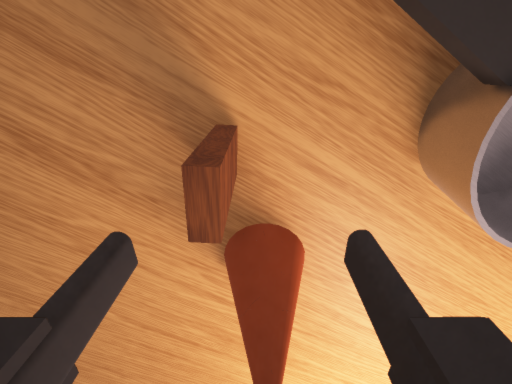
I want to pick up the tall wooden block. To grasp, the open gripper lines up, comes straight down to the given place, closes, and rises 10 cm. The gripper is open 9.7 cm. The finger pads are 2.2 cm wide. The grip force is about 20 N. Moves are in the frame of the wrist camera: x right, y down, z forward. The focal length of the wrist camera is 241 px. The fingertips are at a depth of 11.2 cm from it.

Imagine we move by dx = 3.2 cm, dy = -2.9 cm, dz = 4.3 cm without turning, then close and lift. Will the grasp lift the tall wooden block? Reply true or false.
false

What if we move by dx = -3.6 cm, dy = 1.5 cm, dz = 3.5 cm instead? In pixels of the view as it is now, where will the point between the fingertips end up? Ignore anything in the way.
[185, 258]

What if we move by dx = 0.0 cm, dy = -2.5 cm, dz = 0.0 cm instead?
[239, 195]

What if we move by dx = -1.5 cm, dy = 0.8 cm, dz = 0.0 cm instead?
[206, 266]

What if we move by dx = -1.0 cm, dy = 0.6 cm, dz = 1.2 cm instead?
[222, 253]
